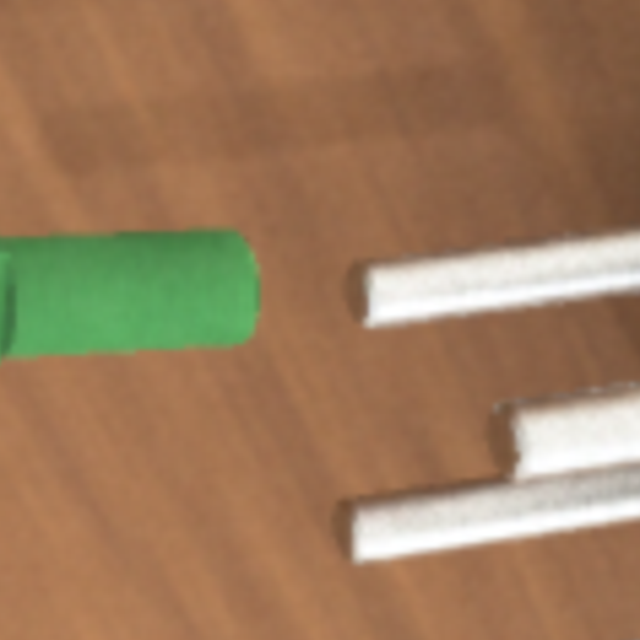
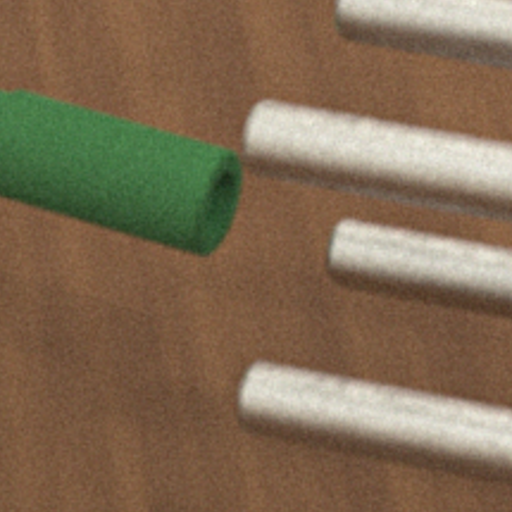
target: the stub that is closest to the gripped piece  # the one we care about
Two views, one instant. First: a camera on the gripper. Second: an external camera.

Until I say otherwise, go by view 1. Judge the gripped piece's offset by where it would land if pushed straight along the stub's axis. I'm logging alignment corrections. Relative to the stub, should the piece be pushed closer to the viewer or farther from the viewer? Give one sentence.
It should be pushed farther from the viewer.
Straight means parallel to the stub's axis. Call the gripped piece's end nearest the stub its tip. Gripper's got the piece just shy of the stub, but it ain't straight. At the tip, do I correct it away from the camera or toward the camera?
Toward
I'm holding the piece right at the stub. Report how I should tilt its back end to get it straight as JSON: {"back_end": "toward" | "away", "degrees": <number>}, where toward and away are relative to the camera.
{"back_end": "away", "degrees": 5}
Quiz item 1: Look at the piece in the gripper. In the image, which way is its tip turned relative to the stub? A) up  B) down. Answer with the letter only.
B
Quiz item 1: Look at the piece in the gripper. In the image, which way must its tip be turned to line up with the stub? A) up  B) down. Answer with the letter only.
A
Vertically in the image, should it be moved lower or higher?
Lower
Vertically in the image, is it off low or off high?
High
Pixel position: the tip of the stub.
(356,295)
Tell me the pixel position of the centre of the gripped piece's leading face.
(235,286)
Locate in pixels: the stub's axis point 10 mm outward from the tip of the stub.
(252,309)
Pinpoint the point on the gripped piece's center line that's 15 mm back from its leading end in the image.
(77,293)
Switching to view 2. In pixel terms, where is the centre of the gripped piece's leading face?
(220,204)
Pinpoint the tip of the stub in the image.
(333,251)
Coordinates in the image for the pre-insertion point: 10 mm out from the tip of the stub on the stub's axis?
(230,231)
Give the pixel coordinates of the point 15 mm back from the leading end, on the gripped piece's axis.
(77,162)
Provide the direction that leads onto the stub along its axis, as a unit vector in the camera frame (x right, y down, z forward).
[0.97, 0.17, -0.19]
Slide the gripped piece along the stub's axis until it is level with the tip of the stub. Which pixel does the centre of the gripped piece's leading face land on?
(343,227)
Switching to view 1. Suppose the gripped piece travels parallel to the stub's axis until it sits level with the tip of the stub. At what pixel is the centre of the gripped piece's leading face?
(361,269)
